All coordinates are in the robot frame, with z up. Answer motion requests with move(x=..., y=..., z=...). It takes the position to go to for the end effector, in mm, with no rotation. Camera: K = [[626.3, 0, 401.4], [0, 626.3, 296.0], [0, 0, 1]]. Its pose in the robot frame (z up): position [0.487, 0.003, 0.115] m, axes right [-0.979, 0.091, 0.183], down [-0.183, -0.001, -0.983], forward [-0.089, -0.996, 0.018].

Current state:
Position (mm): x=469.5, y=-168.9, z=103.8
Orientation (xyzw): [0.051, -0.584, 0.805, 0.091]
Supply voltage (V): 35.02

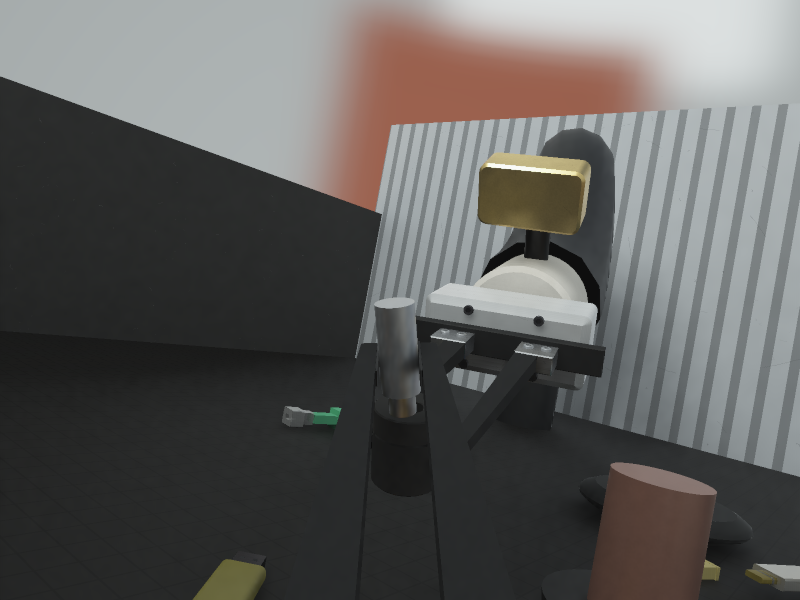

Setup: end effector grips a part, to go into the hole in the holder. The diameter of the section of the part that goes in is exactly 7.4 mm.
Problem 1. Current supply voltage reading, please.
35.02 V
